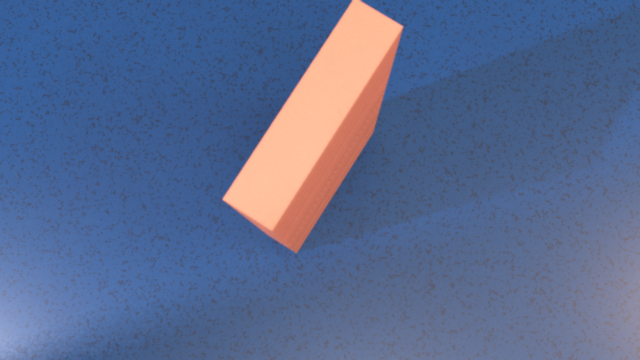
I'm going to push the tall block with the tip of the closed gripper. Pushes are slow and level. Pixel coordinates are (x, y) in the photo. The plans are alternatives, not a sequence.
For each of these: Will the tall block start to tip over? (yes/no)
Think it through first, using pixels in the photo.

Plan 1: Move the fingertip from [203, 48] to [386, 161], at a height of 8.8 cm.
Center of mass: [318, 156]
The push is 8.8 cm up, and the edge of the base is 0.7 cm past the center of mass.
Tipping takes table friction over about 0.1, and most tables have more.
Answer: yes

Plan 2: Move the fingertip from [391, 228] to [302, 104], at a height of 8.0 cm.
Center of mass: [318, 156]
The push is 8.0 cm up, and the edge of the base is 0.8 cm past the center of mass.
Tipping takes table friction over about 0.1, and most tables have more.
Answer: yes
